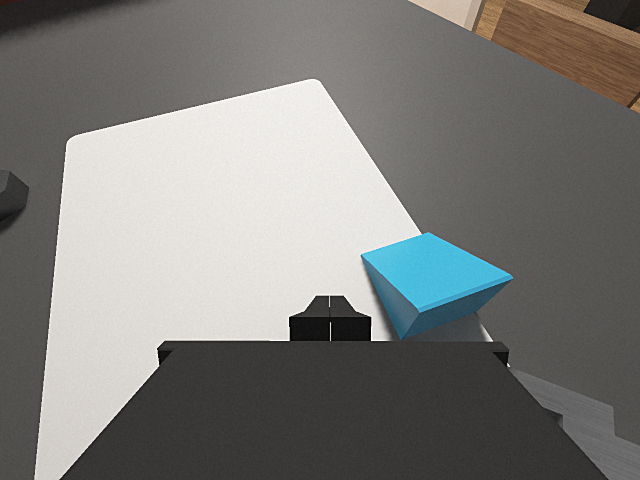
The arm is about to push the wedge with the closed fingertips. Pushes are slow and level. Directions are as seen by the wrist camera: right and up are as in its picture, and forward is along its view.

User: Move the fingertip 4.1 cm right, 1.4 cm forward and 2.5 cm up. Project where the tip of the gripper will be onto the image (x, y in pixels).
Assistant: [405, 260]

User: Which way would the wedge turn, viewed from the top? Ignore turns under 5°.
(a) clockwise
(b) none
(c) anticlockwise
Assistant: a
